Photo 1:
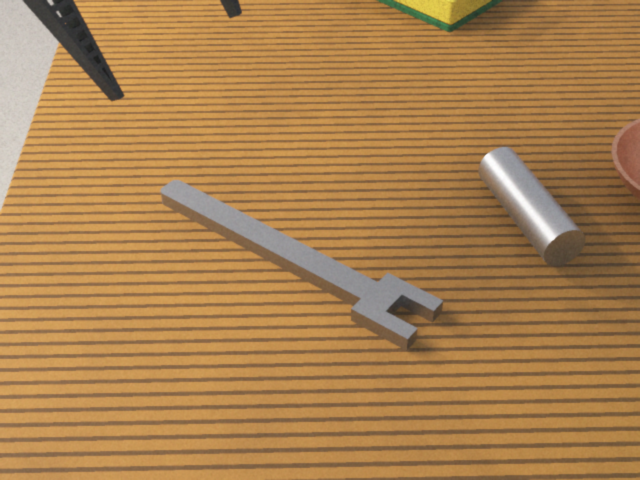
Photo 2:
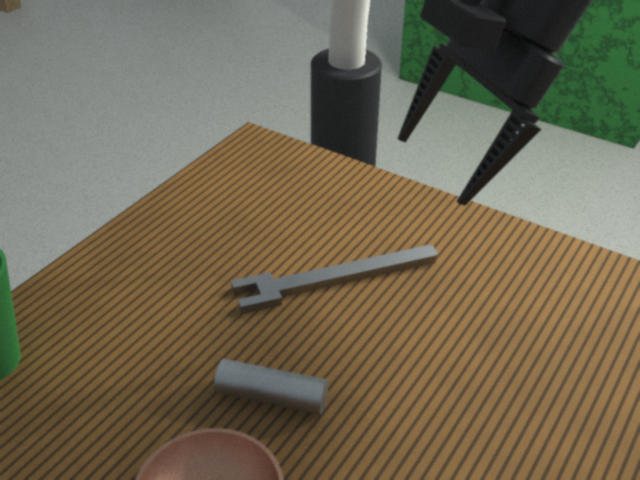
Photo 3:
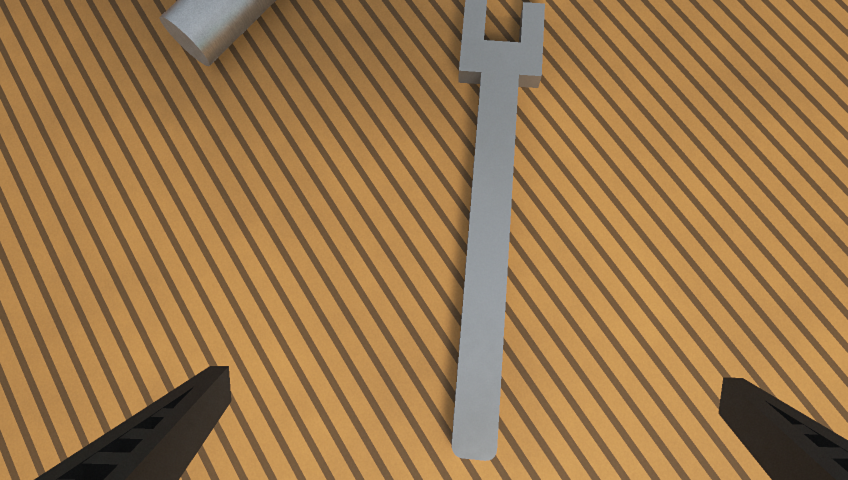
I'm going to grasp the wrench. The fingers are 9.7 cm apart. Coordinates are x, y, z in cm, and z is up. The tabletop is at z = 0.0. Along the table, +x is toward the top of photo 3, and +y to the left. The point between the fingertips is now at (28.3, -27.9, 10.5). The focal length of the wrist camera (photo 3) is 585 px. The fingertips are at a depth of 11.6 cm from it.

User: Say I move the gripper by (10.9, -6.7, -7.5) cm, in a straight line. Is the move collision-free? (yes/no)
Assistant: yes
